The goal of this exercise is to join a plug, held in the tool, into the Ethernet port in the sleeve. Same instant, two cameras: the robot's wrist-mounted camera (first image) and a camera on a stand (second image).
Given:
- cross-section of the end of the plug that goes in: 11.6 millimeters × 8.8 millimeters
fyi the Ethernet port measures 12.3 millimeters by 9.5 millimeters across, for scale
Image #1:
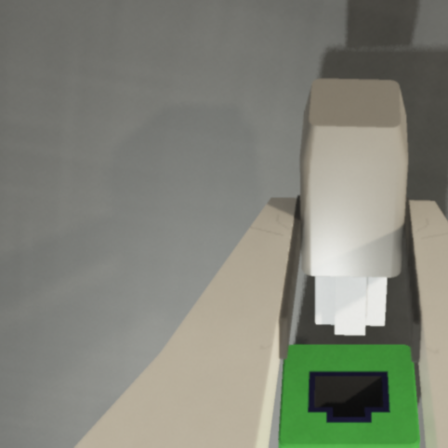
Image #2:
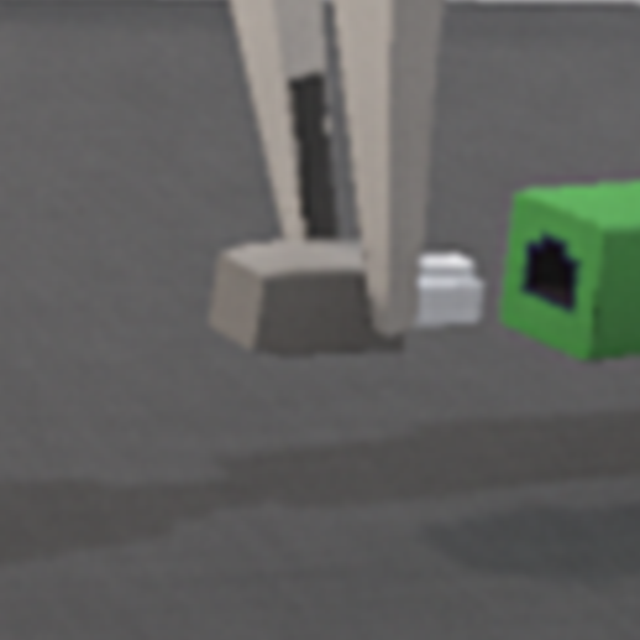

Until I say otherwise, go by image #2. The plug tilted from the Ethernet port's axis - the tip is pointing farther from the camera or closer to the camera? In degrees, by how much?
farther, 1 degree

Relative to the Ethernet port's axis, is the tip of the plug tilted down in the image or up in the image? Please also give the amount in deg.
down, 3 degrees

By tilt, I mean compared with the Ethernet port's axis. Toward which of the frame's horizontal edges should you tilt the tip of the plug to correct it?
Toward the top edge

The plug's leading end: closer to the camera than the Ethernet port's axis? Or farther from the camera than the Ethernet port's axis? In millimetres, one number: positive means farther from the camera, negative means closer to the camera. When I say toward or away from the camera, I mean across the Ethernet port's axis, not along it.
0.5

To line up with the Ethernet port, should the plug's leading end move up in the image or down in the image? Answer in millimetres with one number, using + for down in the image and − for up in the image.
-1.3

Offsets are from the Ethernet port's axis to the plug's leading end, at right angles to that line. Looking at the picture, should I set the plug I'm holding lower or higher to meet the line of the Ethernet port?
higher
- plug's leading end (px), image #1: [350, 311]
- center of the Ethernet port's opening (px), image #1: [348, 391]
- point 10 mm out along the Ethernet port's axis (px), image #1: [349, 352]
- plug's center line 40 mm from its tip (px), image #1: [354, 123]
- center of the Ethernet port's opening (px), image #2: [550, 276]
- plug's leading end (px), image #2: [460, 292]
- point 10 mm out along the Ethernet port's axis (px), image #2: [502, 280]
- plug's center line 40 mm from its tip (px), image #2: [256, 300]
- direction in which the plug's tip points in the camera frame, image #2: [0.85, -0.04, 0.53]
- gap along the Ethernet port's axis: 18.5 mm
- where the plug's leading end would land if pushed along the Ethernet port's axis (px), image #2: [549, 283]
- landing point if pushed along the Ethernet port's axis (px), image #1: [348, 385]

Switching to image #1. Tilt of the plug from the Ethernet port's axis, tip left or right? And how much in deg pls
0 degrees
